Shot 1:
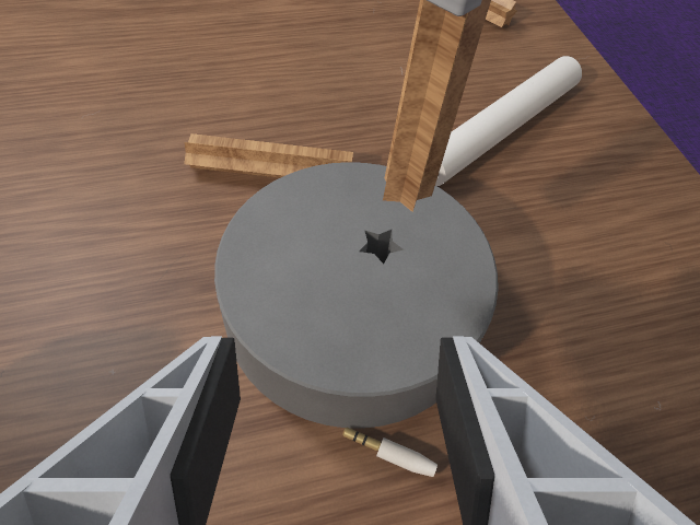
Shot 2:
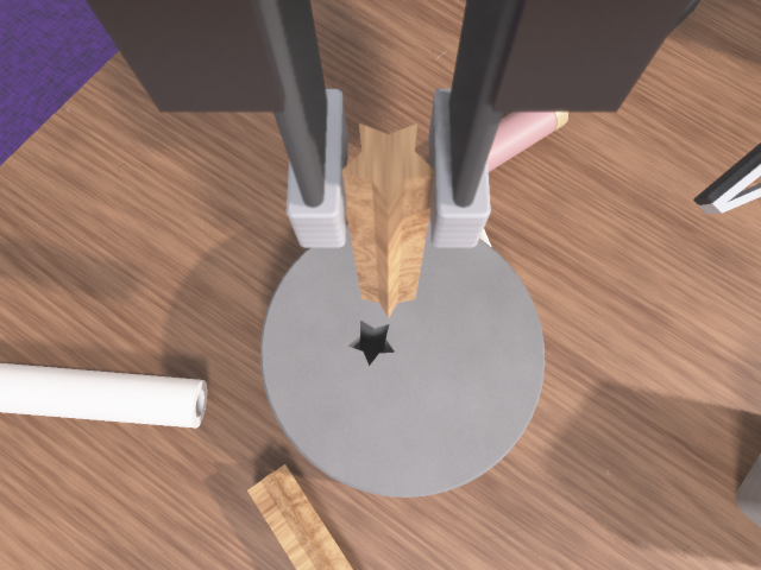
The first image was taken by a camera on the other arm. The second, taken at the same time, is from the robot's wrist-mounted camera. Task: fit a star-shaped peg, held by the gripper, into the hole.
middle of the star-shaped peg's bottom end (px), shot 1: (405, 192)
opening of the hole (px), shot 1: (380, 244)
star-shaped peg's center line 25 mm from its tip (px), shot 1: (420, 131)
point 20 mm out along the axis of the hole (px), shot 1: (386, 211)
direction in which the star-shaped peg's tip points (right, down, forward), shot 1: [-0.10, 0.61, 0.79]
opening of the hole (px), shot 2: (372, 341)
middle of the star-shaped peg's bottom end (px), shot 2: (388, 290)
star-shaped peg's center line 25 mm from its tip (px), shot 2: (388, 264)
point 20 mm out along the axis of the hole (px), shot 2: (374, 330)
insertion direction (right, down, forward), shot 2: [-0.06, 0.29, 0.96]
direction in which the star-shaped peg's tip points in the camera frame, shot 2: [0.00, 0.29, 0.96]
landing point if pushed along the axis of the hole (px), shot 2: (382, 319)
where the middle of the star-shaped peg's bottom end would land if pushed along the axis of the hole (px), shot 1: (391, 262)

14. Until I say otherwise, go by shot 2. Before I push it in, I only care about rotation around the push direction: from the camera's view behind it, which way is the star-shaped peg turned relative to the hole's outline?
Counterclockwise

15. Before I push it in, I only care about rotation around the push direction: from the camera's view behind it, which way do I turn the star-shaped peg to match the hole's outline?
Clockwise

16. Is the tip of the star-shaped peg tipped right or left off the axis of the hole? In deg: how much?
3° right

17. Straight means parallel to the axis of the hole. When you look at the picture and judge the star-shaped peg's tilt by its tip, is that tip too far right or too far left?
The tip is too far right.

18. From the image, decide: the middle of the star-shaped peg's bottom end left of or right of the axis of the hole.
right

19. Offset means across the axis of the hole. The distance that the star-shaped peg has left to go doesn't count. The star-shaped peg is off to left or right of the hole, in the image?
Right

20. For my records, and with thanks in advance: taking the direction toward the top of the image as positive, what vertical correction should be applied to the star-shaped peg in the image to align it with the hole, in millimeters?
-8.4 mm

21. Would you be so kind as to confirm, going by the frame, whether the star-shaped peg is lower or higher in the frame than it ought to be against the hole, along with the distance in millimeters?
Higher, 8.4 mm
